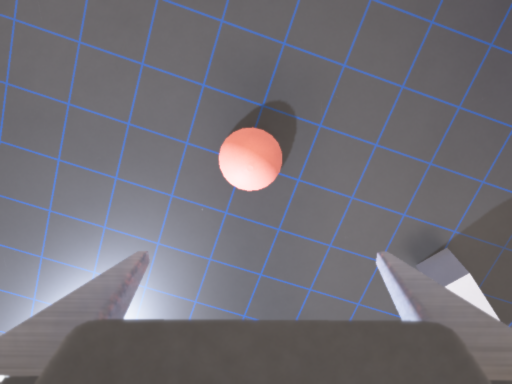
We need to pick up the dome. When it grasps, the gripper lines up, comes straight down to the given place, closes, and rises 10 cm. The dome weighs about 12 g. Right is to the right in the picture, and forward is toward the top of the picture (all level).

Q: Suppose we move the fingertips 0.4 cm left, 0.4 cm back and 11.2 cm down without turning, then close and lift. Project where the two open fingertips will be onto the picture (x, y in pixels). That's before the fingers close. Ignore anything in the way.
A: (189, 172) and (322, 172)

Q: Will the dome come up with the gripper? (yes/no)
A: no

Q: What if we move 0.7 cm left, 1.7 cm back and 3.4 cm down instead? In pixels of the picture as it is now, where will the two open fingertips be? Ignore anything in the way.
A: (157, 252) and (338, 253)

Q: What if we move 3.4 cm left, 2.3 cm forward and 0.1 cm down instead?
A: (44, 196) and (282, 196)

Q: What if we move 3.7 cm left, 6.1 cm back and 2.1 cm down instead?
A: (92, 350) and (270, 351)

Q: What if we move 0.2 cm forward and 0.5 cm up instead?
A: (144, 259) and (380, 260)
